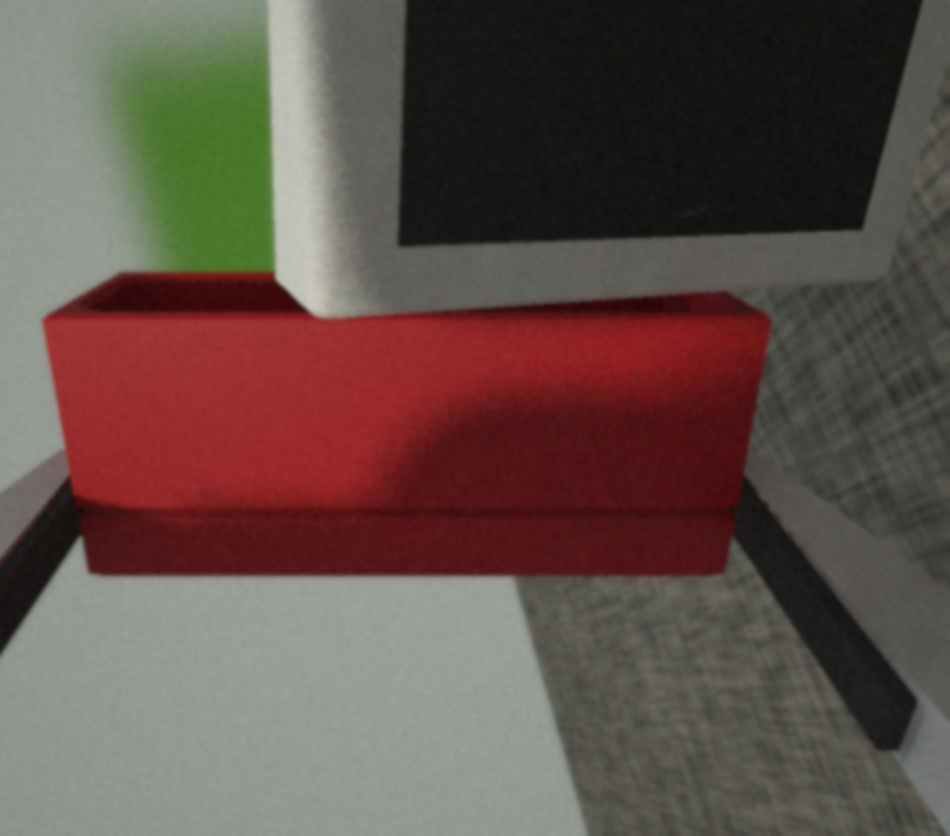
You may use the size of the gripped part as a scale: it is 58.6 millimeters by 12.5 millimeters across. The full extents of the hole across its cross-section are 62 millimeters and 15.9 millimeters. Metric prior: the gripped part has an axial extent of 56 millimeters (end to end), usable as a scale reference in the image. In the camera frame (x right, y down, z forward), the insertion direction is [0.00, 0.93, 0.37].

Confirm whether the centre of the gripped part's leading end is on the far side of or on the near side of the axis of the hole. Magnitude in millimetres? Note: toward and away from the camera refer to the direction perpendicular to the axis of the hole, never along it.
6.5 mm to the near side
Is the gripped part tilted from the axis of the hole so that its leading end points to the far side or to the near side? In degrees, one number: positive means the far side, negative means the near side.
0
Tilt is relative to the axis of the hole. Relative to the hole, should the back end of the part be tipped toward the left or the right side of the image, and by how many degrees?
Toward the left side, 2 degrees
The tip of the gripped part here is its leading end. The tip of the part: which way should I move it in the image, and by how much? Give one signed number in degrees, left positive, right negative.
-2°
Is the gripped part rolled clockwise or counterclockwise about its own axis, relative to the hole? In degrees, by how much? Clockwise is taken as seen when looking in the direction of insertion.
22 degrees counterclockwise
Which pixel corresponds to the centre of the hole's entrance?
[406, 290]
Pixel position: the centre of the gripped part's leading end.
[606, 281]
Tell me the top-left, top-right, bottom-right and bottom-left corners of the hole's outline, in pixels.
[74, 309], [131, 274], [682, 274], [739, 309]
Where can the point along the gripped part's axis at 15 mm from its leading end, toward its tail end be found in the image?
[631, 103]
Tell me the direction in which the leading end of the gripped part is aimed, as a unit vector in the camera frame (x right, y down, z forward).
[-0.04, 0.92, 0.39]
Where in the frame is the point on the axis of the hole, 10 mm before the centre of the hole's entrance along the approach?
[406, 189]
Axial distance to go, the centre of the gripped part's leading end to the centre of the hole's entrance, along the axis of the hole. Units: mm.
2.8 mm
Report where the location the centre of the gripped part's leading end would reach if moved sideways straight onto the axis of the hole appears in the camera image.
[406, 262]
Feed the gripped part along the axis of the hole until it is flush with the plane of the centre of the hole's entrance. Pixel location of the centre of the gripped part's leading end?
[603, 311]
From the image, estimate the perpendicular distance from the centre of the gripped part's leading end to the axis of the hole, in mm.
20.1
